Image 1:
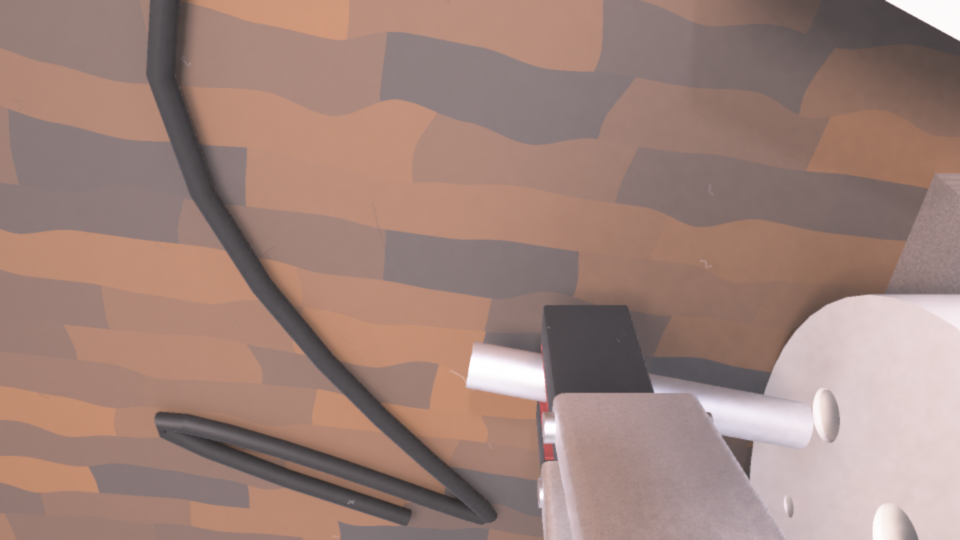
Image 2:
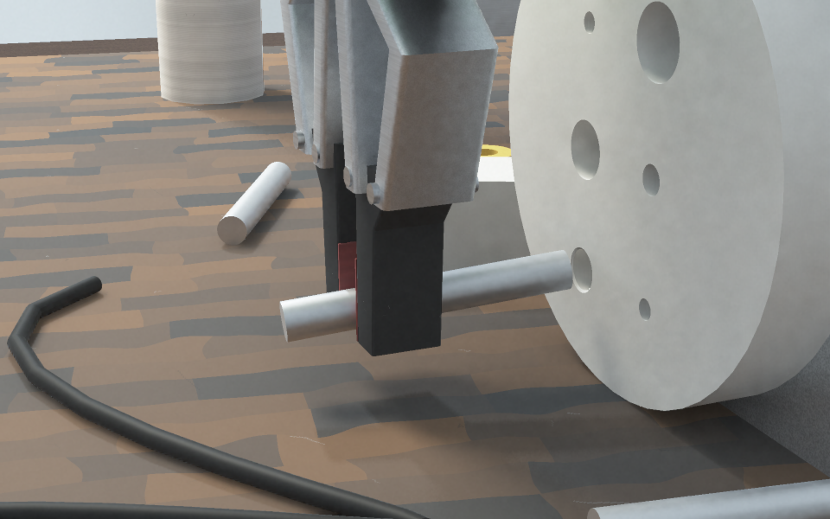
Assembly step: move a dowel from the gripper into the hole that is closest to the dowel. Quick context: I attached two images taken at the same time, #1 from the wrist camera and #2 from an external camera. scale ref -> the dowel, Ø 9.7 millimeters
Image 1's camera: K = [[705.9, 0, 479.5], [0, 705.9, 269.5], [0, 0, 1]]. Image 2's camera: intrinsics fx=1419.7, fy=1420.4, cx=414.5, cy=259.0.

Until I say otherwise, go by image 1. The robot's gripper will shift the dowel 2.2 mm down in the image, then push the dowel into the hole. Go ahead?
Not yet. That move goes the wrong way. Swing the dowel's tail end 10° down in the image and 2° away from the camera, pivoting on its leading end. Move the dowel 2.2 mm up in the image. Then guide it straight in.
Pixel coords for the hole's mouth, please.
(825, 415)
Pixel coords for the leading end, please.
(801, 425)
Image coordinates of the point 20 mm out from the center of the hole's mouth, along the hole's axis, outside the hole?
(729, 415)
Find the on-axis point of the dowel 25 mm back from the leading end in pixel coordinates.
(683, 403)
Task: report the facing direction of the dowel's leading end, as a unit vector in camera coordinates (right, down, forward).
[0.98, 0.18, 0.00]
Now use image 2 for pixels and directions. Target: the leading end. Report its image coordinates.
(566, 269)
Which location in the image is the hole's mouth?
(581, 270)
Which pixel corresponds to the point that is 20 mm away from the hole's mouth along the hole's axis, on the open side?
(507, 280)
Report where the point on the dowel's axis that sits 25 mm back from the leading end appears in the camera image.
(467, 287)
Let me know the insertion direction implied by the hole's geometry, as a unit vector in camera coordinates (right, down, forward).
[0.93, -0.12, 0.35]
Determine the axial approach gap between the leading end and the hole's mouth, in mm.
5.2
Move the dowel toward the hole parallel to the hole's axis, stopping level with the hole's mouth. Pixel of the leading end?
(584, 266)
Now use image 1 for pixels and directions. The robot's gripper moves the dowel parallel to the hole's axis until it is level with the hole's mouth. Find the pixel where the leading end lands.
(826, 425)
